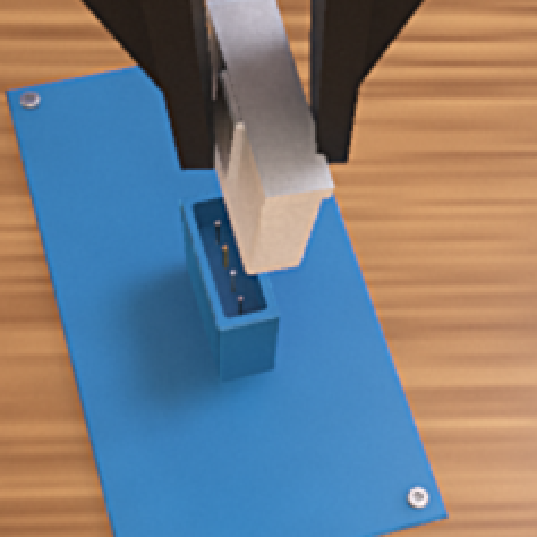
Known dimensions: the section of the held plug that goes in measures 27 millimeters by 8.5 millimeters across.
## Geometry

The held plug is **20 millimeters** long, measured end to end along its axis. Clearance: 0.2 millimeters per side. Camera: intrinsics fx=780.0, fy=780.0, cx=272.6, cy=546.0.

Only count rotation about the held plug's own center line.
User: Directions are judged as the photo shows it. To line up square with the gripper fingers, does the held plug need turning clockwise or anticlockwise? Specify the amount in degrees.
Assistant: clockwise, 13.8°
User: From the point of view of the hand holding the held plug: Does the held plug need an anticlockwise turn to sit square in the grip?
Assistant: no
